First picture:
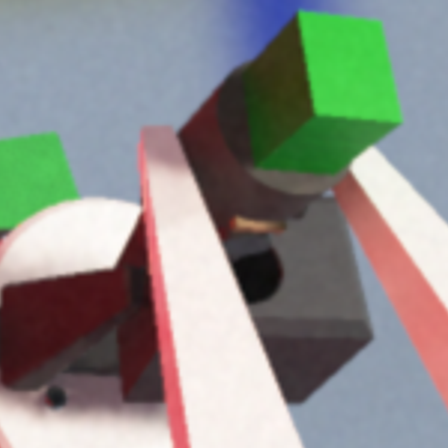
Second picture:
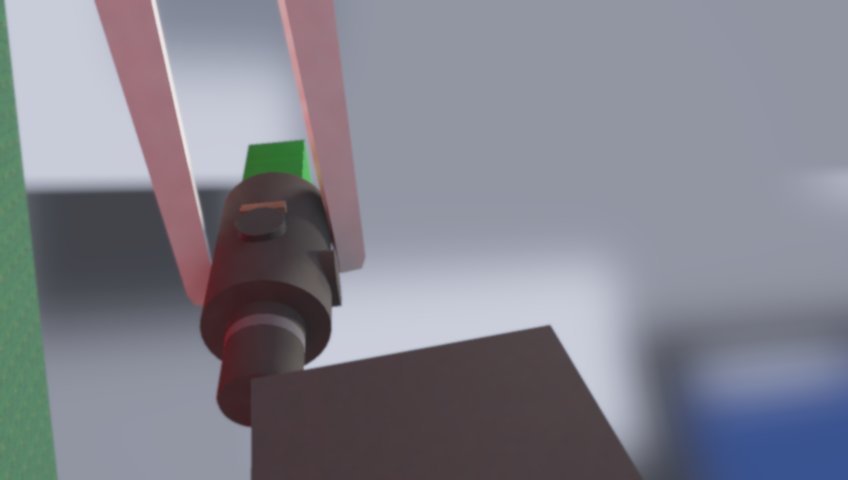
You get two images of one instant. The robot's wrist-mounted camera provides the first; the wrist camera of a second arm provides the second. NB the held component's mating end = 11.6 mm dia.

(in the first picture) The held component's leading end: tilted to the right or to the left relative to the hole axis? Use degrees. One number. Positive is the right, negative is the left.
-6
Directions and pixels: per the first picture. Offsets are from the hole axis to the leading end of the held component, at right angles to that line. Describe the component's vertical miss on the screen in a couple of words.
Too far up
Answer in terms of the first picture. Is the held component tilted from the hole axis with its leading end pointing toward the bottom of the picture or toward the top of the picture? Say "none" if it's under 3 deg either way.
Up
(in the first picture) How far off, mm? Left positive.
15 mm
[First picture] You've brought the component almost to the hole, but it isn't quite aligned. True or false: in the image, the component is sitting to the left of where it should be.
True
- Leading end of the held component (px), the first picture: [167, 233]
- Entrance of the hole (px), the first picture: [243, 265]
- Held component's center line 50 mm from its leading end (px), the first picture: [309, 102]
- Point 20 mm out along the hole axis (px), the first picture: [282, 212]
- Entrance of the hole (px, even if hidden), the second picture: [378, 414]
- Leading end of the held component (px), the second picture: [259, 402]
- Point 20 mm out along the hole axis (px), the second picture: [359, 322]
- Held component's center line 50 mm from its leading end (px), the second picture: [279, 198]
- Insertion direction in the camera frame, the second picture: [0.20, 0.49, -0.85]
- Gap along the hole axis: 8 mm
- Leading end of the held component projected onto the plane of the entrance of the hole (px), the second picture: [260, 446]
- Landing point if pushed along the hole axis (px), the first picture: [155, 254]
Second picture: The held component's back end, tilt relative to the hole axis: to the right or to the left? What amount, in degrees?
Right, 5 deg
